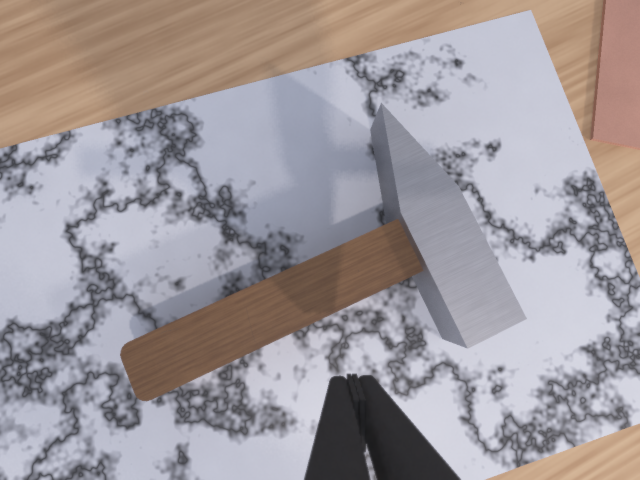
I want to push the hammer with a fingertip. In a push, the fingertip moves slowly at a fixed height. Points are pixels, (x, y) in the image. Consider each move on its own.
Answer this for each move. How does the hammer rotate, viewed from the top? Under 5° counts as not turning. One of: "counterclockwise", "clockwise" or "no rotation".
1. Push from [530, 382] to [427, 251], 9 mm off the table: no rotation
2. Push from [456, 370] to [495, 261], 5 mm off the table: counterclockwise
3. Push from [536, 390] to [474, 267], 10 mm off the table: counterclockwise
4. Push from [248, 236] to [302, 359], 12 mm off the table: counterclockwise
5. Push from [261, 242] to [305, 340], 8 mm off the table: counterclockwise
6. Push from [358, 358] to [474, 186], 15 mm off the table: counterclockwise
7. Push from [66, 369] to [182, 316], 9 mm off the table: no rotation
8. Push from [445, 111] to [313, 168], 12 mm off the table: counterclockwise
